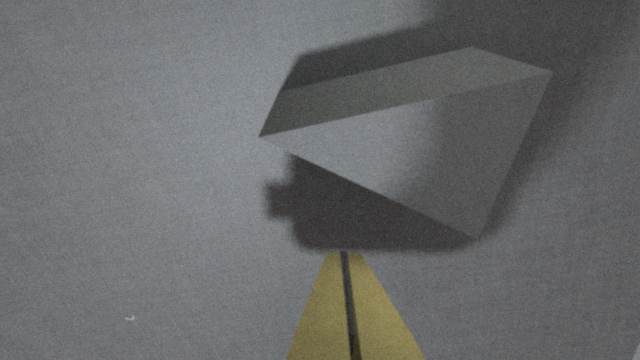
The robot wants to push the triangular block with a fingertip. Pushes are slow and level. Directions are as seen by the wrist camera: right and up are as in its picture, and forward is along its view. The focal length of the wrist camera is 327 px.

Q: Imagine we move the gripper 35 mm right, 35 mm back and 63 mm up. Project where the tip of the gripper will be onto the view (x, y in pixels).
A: [468, 81]

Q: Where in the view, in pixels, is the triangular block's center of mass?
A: [408, 127]

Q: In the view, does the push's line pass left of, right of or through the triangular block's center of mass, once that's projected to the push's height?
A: Right of it

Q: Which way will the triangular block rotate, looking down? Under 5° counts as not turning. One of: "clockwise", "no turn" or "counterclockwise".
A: counterclockwise
